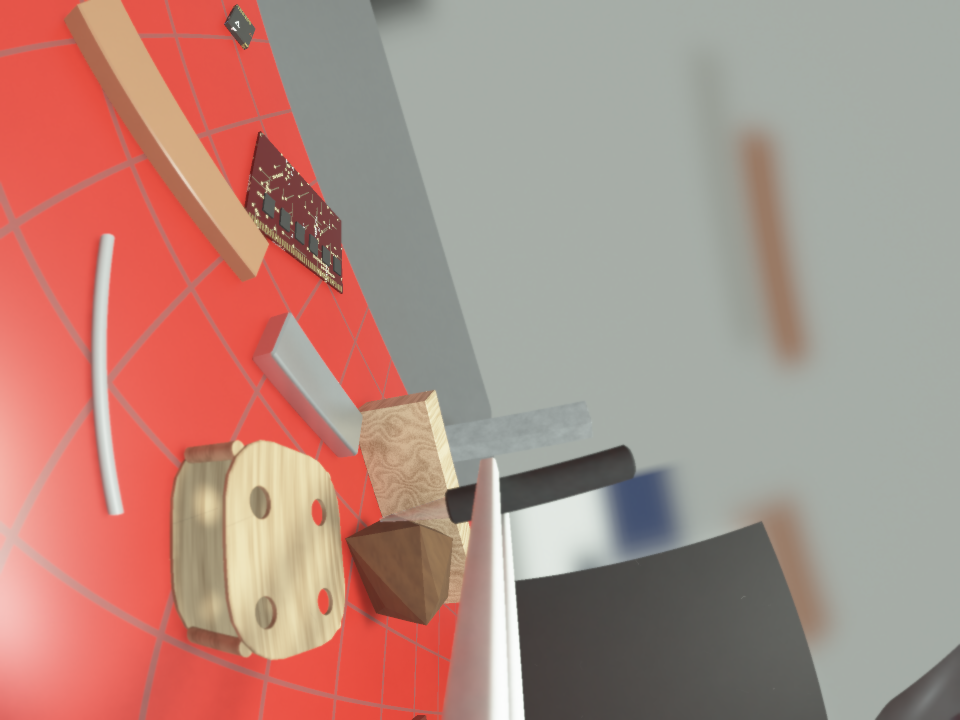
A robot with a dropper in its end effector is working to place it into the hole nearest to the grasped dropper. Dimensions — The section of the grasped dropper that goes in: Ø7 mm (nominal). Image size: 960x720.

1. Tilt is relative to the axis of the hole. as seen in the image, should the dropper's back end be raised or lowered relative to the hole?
it should be lowered.

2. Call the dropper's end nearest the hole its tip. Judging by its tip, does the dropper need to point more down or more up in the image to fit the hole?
up

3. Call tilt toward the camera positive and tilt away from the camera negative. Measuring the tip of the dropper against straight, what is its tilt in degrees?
+6°

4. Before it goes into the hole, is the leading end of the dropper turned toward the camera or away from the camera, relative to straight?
toward

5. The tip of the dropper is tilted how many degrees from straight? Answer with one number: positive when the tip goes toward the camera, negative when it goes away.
+6°

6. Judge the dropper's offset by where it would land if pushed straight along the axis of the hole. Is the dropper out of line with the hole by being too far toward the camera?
No

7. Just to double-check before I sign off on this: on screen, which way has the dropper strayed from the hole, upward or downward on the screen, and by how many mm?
Downward, 3.7 mm
